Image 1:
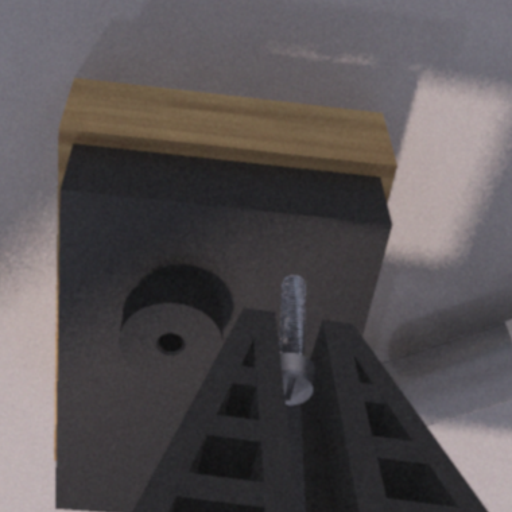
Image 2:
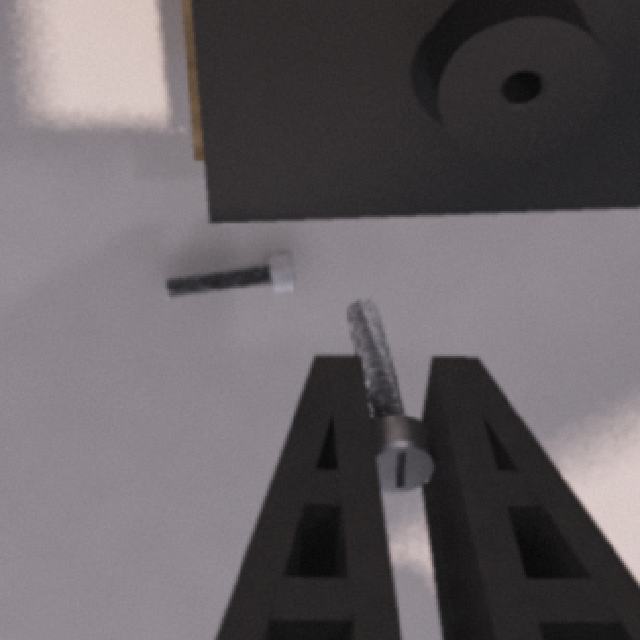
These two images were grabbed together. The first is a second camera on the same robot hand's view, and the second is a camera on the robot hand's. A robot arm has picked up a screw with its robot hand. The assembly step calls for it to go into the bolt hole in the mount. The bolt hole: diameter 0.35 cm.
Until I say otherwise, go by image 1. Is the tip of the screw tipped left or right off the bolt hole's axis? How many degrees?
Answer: 4 degrees right
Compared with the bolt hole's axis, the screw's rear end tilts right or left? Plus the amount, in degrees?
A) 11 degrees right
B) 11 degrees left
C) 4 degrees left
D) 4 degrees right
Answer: C
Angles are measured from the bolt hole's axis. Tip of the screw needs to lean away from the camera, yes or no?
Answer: Yes
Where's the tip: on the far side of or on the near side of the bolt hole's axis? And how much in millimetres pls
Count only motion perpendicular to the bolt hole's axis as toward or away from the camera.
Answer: 17 mm to the near side
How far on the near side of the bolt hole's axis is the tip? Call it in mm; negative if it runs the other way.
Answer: 17
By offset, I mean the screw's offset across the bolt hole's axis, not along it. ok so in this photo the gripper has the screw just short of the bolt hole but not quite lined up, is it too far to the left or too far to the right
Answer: too far to the right
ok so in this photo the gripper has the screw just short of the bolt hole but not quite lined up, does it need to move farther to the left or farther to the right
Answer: farther to the left
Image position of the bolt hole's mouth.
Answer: (170, 344)
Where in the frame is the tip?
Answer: (294, 283)
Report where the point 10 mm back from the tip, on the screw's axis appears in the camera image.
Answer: (291, 337)
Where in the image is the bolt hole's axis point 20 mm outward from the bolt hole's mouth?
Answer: (163, 445)
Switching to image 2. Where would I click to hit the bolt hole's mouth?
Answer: (522, 90)
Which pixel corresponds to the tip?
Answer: (362, 311)
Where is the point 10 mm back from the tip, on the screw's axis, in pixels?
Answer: (381, 390)
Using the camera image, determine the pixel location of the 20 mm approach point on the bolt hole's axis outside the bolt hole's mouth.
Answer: (581, 244)
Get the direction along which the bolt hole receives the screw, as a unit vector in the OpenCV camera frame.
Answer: [-0.01, -0.56, 0.83]
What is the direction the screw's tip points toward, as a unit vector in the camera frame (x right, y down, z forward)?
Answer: [-0.07, -0.49, 0.87]
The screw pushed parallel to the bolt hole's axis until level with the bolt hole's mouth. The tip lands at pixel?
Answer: (355, 253)
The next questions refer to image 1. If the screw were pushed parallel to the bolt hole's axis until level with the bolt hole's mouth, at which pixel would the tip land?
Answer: (290, 249)
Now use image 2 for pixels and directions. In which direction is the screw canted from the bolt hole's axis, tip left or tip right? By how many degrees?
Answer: 5 degrees left
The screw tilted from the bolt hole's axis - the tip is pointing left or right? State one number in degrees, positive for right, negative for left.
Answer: -5
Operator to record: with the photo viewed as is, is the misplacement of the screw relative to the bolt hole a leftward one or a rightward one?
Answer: Leftward
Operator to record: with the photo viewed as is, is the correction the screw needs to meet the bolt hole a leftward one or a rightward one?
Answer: Rightward
